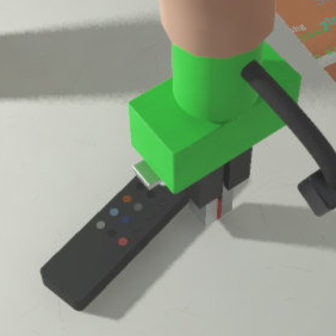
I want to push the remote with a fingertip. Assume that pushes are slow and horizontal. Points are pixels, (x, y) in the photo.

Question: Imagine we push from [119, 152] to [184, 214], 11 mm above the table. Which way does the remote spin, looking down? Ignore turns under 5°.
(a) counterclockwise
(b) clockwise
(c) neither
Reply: b
